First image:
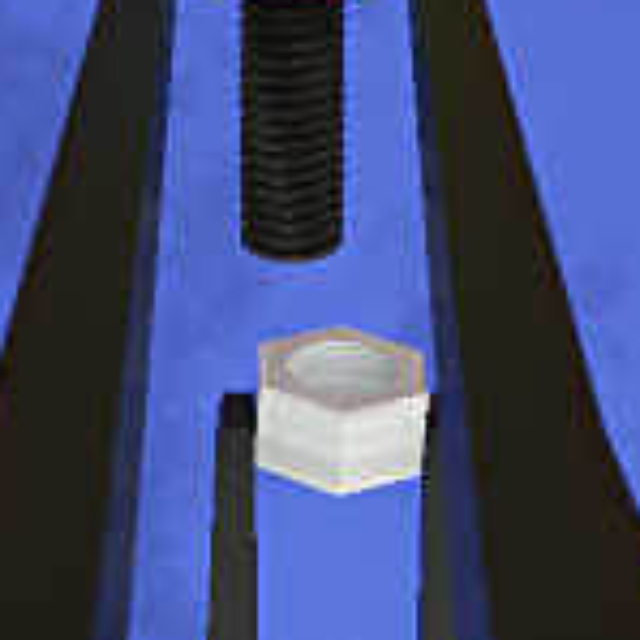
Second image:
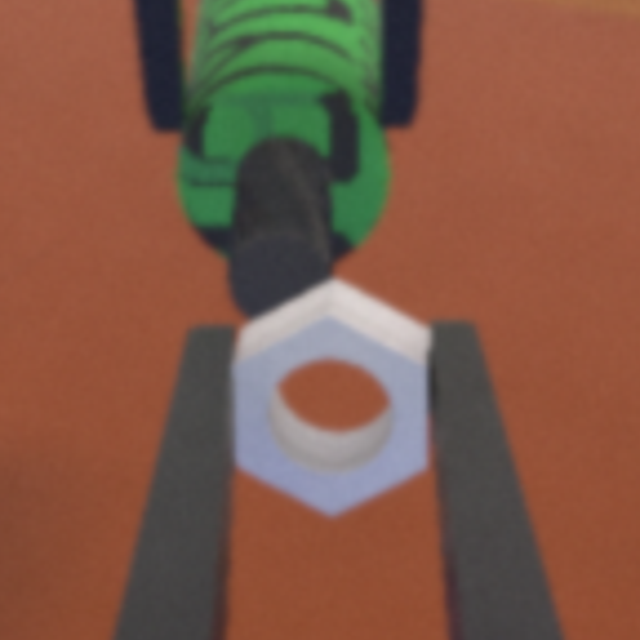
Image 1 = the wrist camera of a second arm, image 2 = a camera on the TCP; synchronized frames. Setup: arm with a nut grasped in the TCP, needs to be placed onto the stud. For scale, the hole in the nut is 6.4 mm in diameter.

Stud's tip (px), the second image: [280, 282]
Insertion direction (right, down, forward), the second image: [-0.01, -0.41, 0.91]

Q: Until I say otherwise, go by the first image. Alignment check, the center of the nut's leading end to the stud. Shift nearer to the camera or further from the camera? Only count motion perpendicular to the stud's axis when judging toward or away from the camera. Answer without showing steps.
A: Nearer

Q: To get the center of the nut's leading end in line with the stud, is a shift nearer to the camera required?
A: Yes
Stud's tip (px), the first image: [292, 241]
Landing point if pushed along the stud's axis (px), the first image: [344, 227]
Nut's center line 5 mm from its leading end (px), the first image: [336, 443]
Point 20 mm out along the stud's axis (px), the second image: [275, 434]
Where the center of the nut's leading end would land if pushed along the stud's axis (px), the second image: [335, 312]
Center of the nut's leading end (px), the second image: [336, 376]
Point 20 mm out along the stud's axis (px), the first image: [292, 550]
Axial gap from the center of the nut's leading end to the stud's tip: 9 mm

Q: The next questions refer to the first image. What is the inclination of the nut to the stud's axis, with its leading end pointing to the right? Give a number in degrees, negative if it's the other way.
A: 4

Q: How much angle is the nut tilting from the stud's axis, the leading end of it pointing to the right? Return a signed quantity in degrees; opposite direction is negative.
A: 4
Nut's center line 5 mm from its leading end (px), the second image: [330, 416]
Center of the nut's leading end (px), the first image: [343, 367]
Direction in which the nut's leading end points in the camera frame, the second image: [0.05, -0.41, 0.91]
